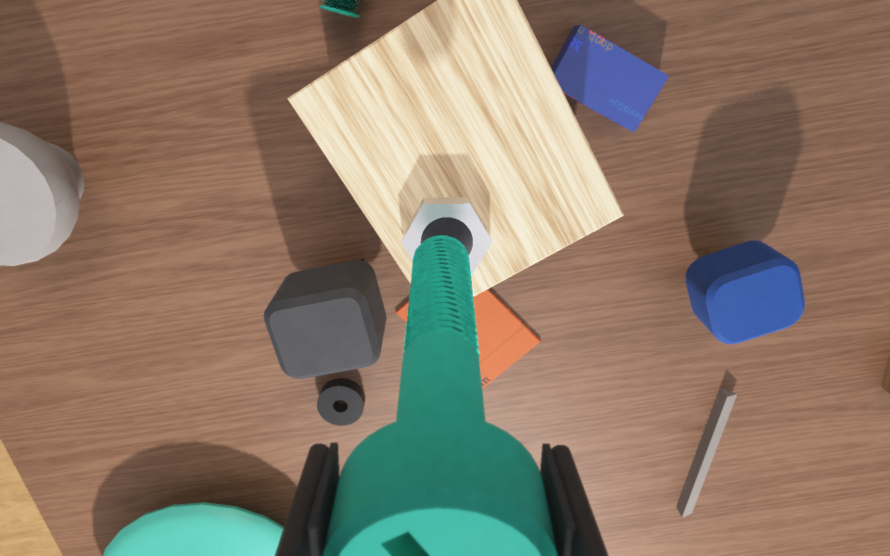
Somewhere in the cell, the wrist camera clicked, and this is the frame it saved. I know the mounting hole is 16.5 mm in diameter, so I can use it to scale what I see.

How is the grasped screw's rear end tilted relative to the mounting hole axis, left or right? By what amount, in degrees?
0.5° left
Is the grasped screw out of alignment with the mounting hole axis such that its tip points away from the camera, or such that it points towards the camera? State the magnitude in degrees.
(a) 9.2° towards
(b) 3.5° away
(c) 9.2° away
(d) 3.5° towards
d
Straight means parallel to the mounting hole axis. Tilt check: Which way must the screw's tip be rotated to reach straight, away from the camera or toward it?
The tip must be rotated 3.5° away from the camera.
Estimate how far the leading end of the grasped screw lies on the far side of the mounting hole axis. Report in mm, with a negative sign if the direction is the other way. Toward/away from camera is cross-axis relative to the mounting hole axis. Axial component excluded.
-2.7
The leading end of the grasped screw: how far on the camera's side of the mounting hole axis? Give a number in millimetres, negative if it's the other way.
2.7
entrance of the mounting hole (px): [446, 242]
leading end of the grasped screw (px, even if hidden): [441, 260]
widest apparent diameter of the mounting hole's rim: 52 px
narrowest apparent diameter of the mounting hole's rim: 49 px
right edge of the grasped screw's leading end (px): [467, 260]
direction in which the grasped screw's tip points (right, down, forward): [0.00, -0.43, 0.90]
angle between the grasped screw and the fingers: 6.9°
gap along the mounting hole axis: 23.6 mm
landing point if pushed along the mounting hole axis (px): [440, 234]
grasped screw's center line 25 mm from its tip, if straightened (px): [442, 297]
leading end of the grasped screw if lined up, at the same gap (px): [448, 269]
